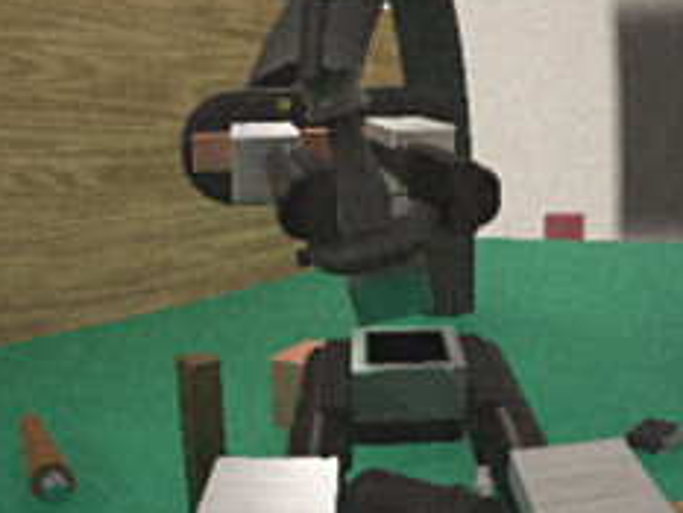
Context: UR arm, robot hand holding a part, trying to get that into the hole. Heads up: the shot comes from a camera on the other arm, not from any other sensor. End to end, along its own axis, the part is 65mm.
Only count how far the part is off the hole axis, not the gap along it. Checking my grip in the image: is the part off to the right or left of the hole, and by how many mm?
Left, 2 mm
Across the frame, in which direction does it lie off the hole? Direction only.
left
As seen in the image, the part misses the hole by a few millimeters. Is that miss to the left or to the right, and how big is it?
To the left, 2 mm
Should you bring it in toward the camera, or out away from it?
Out away from it
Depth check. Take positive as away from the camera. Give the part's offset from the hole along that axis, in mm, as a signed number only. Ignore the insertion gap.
-3
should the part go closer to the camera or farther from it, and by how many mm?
farther from the camera, 3 mm
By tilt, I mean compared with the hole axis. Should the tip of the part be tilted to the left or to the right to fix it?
The tip should be tilted to the left.
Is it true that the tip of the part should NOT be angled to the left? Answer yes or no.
no
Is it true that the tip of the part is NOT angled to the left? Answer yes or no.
yes
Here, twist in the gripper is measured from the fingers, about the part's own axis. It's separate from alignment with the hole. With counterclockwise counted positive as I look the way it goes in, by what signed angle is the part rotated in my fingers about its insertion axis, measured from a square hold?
-13°
